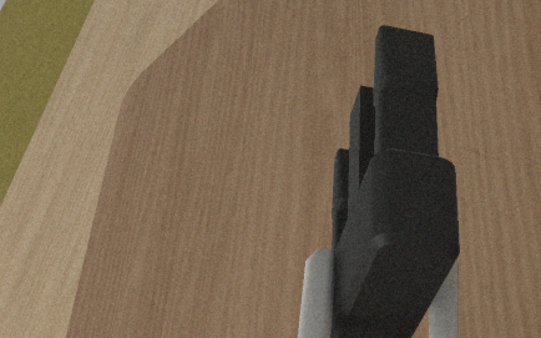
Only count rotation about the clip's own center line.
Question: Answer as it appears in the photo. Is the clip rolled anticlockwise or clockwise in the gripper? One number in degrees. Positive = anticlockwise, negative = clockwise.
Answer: -18.4

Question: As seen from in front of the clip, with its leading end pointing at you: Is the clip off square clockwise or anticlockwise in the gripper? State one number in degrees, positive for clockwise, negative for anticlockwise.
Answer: -18.4

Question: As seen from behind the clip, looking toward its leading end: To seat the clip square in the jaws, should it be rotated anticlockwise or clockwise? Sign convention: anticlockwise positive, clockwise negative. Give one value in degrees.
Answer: +18.4

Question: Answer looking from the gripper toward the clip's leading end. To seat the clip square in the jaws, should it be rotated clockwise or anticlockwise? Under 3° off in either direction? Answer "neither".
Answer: anticlockwise
